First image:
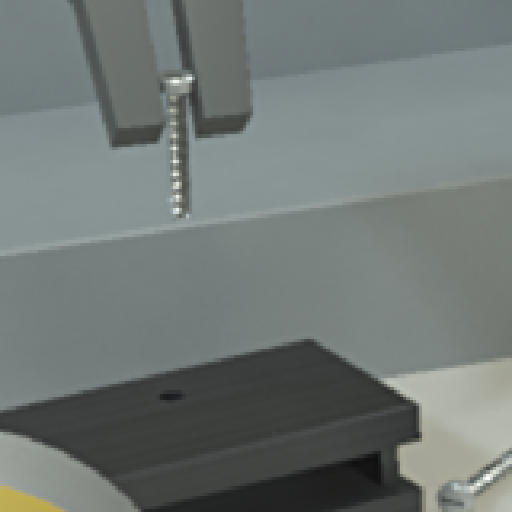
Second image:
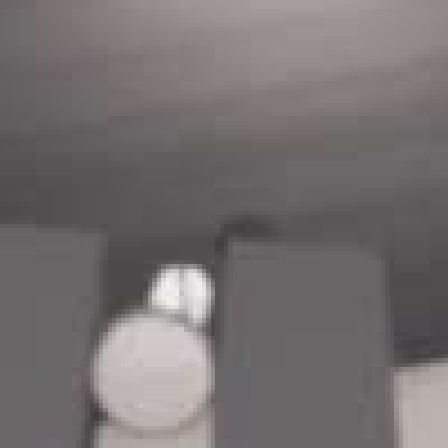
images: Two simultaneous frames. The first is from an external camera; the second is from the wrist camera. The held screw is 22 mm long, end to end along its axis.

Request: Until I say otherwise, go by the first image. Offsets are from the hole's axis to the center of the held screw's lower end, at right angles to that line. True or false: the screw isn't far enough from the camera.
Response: True
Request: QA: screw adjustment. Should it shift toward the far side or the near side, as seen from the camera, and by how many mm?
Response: Far side, 1.2 mm
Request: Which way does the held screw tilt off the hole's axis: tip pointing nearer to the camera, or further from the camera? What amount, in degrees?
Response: 0.6° further
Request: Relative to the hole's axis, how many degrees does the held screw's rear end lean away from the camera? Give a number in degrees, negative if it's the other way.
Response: -0.6
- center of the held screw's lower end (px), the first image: (181, 216)
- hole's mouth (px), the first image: (171, 396)
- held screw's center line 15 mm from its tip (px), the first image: (177, 119)
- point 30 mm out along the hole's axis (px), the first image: (159, 207)
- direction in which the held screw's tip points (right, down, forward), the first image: [0.05, 0.93, 0.35]
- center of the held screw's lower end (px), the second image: (182, 295)
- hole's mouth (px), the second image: (247, 244)
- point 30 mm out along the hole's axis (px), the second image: (235, 336)
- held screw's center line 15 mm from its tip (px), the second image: (163, 348)
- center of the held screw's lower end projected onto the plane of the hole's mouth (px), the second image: (203, 214)
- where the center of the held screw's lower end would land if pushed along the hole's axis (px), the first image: (193, 397)
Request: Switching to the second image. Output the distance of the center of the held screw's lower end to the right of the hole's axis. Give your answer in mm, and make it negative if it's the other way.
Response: -2.8
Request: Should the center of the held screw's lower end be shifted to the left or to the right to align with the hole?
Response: right
